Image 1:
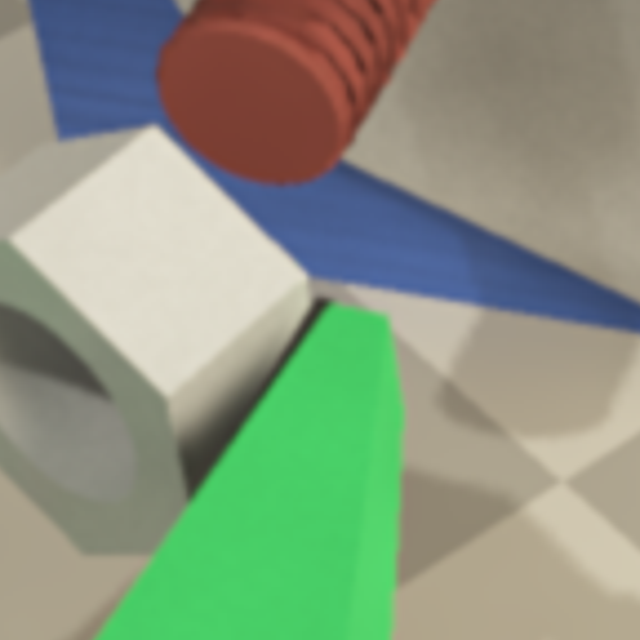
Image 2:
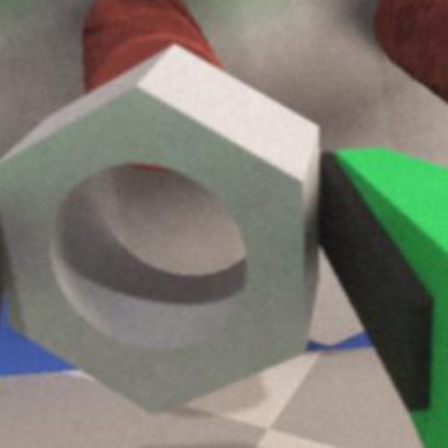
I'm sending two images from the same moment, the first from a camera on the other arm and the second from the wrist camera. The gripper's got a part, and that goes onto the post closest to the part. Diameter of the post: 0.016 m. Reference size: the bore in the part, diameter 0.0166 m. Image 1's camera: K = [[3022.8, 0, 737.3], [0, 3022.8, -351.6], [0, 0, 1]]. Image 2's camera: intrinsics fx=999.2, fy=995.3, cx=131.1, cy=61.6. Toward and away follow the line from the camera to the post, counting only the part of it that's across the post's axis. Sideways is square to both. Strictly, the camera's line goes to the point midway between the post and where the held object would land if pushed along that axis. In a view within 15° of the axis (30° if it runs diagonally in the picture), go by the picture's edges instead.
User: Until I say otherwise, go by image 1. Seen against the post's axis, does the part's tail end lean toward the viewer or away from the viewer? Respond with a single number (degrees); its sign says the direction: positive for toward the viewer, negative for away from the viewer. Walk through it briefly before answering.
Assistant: If it were straight, the part would be seen about 51° from end-on
It's seen about 62° from end-on
Its tail end leans 62 - 51 = 11° away from the viewer, so its leading end points toward the viewer
Final answer: -11
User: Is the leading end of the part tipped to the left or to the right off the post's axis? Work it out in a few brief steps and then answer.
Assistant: Leading end at (187, 284)
10 mm back along its center line: (86, 370)
If it were straight, that would be at (125, 383)
The difference has a component of 39.7 px to the left
At about 14.58 px/mm, that's 39.7 / 14.58 = 2.7 mm
Its tail end leans asin(2.7 / 10) = 16° that way, so its leading end points to the right
Final answer: Right
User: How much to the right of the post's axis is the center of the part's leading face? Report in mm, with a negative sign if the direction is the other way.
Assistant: +3.2
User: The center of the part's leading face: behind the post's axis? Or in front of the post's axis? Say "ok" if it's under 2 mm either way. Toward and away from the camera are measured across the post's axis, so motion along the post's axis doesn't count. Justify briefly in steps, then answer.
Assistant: Image 1: leading end at (187, 284), post at (249, 108)
Image 2: leading end at (182, 195), post at (159, 104)
Let g be the gap along the axis, d the offset away from image 1's camera, and s the offset to the right in image 1
s ≈ 3.2 mm
In image 1 it looks 12.6 mm out along the axis: 0.74 g + 0.68 d - 0.01 s = 12.6
In image 2 it looks -0.5 mm across the axis (right is positive): -0.72 d + 0.69 s = -0.5
Solving: g = 13.6 mm, d = 3.8 mm
Final answer: Behind
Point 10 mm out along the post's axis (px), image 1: (191, 196)
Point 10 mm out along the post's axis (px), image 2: (168, 134)
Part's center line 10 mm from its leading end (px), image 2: (156, 239)
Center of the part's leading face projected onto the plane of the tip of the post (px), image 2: (167, 147)
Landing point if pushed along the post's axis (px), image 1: (266, 160)
